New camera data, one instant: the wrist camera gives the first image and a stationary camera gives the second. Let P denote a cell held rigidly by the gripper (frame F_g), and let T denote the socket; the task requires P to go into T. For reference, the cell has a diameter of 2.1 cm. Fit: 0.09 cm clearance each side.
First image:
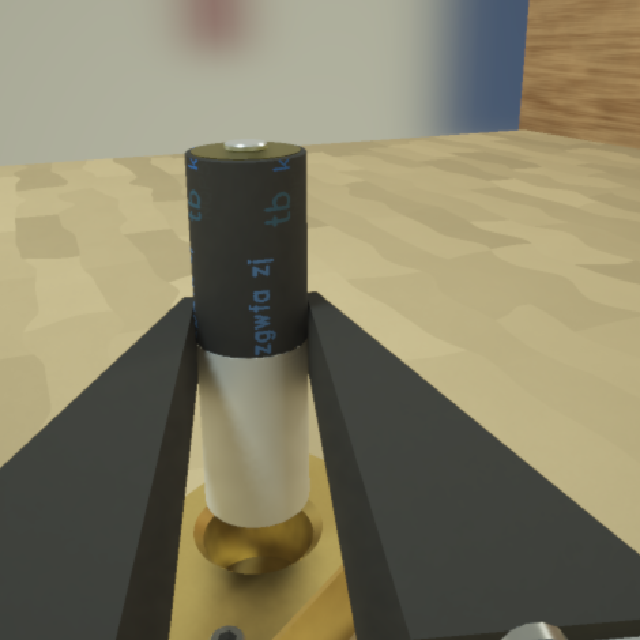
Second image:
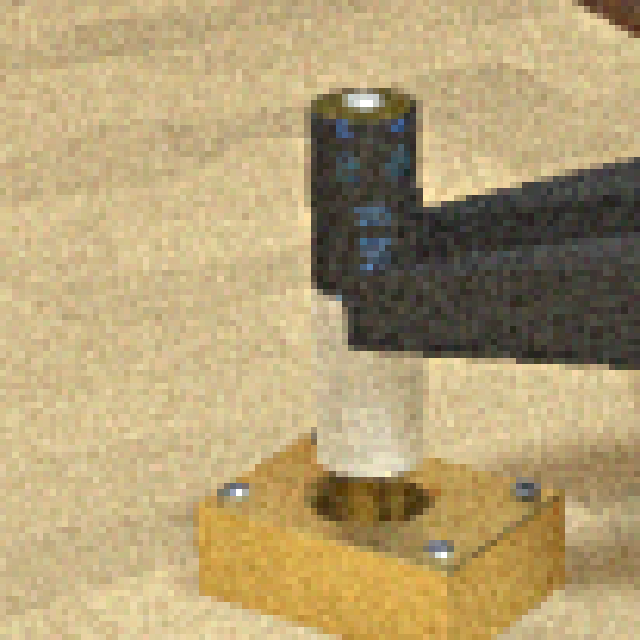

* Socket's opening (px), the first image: (258, 525)
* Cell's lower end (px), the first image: (257, 493)
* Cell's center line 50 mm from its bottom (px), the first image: (249, 259)
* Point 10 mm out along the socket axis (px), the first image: (257, 484)
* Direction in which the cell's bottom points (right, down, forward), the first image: [0.01, 0.95, 0.30]
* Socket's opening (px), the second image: (371, 494)
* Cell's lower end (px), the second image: (371, 454)
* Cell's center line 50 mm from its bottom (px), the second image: (365, 207)
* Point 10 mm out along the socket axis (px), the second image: (369, 446)
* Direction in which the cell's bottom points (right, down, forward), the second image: [0.02, 0.96, 0.29]
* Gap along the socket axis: 8.1 mm
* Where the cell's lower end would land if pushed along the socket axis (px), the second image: (372, 494)
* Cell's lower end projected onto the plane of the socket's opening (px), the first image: (259, 526)
